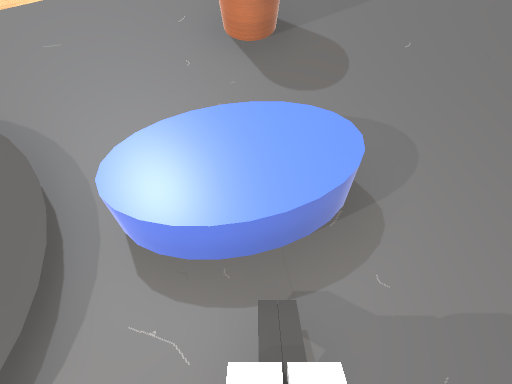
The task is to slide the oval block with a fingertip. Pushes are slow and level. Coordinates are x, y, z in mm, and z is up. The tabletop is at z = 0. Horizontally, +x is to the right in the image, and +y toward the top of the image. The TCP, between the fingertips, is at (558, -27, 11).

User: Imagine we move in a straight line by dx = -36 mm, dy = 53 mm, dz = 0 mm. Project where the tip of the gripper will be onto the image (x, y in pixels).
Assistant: (211, 216)

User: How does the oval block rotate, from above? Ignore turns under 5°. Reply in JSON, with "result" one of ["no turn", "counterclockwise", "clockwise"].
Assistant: {"result": "clockwise"}

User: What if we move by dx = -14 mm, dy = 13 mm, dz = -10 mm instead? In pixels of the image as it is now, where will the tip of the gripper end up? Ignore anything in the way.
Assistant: (249, 291)

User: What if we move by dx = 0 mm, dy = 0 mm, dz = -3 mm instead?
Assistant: (276, 312)

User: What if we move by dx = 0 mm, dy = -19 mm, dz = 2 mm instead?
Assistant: (278, 352)

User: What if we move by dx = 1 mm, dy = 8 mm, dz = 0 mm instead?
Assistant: (279, 294)
